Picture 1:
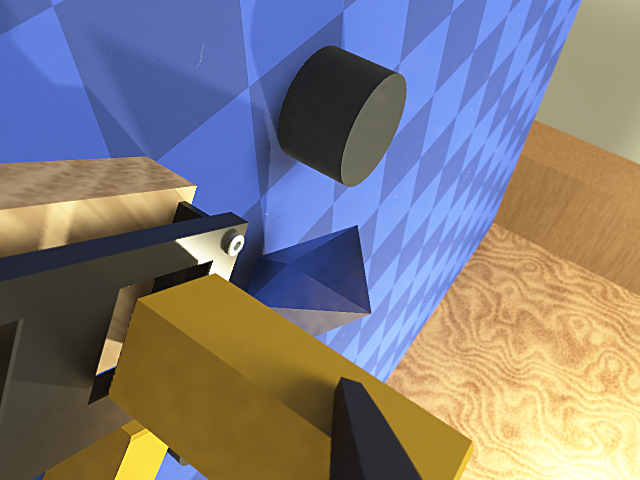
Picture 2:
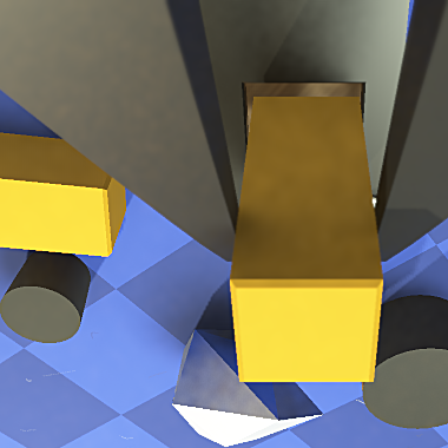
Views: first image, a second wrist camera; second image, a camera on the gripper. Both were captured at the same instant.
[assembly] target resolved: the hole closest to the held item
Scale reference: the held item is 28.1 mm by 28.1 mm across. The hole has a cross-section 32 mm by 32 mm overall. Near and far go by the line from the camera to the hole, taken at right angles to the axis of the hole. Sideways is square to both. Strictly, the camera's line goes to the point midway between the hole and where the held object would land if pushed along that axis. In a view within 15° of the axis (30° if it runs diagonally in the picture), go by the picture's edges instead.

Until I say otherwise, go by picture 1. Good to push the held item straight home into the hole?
Yes. It's lined up and straight, so guide it straight in.
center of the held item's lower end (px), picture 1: x=161, y=329
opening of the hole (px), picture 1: x=154, y=328
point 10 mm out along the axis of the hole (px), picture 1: x=183, y=349
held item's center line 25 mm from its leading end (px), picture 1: x=236, y=384
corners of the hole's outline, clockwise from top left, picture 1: x=121, y=290, x=212, y=261, x=179, y=357, x=89, y=403
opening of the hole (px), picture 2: x=303, y=137
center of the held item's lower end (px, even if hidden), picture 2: x=306, y=141
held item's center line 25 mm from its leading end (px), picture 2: x=306, y=190
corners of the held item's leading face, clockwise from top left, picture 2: x=258, y=98, x=354, y=98, x=350, y=180, x=262, y=180
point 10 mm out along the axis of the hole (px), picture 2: x=303, y=155
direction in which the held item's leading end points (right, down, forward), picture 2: [0.00, -0.65, 0.76]
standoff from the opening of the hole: 2 mm
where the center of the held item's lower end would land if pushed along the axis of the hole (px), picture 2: x=306, y=138
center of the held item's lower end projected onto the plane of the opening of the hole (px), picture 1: x=155, y=325
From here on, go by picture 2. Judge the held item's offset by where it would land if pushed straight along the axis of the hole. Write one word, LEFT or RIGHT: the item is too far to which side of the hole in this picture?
RIGHT
